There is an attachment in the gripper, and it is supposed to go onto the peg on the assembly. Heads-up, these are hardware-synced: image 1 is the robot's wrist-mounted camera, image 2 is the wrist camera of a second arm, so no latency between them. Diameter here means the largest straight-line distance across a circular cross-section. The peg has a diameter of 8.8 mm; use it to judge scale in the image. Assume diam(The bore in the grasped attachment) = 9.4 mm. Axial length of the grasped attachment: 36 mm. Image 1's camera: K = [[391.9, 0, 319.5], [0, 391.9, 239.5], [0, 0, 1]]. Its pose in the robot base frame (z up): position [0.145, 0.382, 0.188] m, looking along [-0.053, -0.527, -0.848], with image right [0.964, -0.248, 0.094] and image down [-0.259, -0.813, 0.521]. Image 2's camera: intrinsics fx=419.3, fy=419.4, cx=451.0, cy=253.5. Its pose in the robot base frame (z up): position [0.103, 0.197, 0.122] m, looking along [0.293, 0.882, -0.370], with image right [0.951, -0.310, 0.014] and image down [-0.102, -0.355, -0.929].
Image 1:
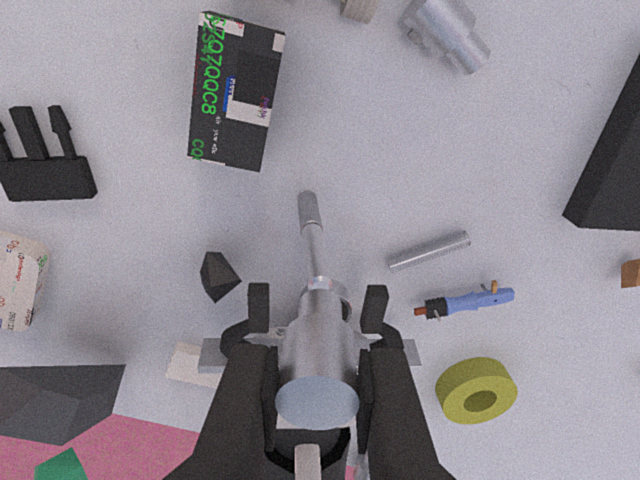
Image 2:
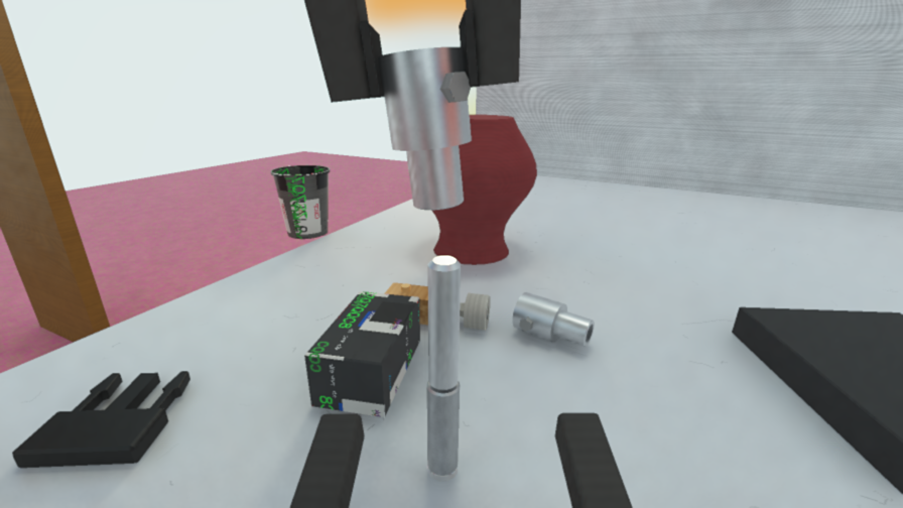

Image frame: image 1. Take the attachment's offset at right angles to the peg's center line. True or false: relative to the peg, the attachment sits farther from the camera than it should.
False

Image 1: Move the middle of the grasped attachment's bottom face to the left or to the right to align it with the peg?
Right

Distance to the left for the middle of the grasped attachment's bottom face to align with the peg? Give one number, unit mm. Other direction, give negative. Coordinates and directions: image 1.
-0.9
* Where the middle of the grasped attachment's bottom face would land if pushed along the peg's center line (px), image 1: (316, 277)
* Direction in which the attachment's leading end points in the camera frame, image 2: [0.10, 0.93, 0.36]
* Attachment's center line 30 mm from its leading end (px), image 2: (424, 80)
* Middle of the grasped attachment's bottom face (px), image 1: (320, 304)
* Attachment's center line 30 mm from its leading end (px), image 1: (317, 383)
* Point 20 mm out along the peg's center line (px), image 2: (445, 185)
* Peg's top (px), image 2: (444, 260)
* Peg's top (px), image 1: (320, 288)

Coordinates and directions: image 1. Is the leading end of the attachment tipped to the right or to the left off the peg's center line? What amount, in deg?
Right, 6.5°

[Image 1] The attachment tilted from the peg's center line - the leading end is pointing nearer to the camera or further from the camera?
Further

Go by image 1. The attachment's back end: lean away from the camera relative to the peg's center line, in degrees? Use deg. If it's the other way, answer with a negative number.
-1.5
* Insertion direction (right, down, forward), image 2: [-0.01, 0.93, 0.37]
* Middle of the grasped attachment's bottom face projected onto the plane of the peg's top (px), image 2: (438, 253)
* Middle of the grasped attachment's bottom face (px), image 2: (438, 203)
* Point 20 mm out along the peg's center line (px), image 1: (326, 328)

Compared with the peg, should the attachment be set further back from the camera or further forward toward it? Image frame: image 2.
Further forward

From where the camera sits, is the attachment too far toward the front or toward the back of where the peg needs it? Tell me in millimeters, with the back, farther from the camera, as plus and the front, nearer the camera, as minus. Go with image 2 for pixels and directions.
+4.8 mm
